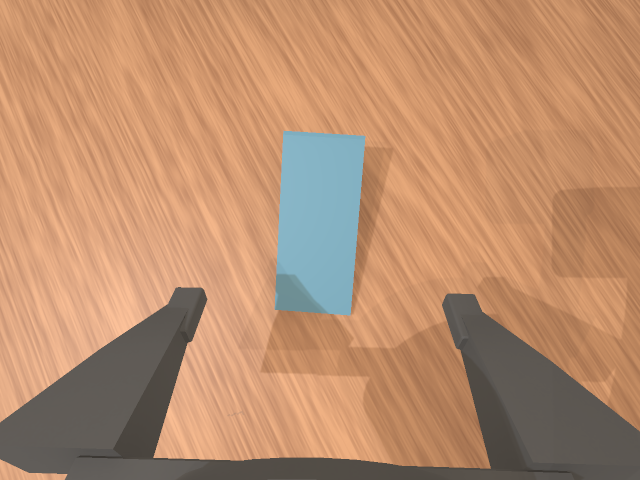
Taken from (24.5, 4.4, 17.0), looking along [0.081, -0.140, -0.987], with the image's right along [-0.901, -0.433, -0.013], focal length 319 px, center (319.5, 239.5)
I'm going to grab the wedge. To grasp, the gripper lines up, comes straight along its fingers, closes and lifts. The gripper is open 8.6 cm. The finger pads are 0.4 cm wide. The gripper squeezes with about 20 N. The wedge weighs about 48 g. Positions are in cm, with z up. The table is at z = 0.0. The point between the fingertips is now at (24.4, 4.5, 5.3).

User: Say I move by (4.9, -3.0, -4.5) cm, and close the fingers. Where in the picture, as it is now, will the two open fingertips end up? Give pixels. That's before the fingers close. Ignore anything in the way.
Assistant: (183, 200) and (345, 204)

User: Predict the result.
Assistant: A finger hits the wedge on the way in.

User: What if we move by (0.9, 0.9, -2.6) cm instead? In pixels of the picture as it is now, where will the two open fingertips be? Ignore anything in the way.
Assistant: (200, 302) and (394, 306)

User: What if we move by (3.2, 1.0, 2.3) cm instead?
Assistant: (69, 277) and (358, 283)

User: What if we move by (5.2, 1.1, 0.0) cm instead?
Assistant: (68, 260) and (299, 265)
